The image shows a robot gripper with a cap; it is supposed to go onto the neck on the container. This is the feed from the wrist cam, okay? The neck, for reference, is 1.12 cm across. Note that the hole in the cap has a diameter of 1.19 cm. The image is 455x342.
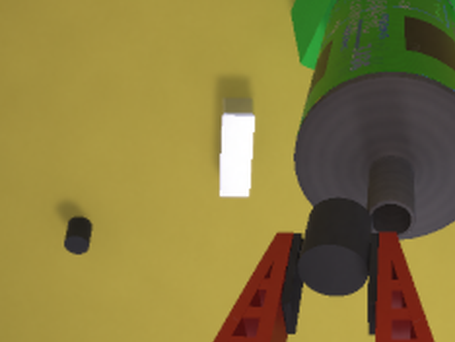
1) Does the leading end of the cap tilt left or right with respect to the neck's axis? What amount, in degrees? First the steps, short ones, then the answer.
Leading end at (340,222)
10 mm back along its center line: (335,252)
If it were straight, that would be at (337,252)
The difference has a component of 1.7 px left
At about 4.75 px/mm, that's 1.7 / 4.75 = 0.4 mm
Its tail end leans asin(0.4 / 10) = 2° that way, so its leading end points right
So: 2° right
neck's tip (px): (390,220)
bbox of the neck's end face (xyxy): [366, 200, 415, 239]
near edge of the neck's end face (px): (392,200)
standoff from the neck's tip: 1.4 mm
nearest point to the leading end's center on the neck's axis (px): (390,224)
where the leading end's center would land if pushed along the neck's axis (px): (341,218)
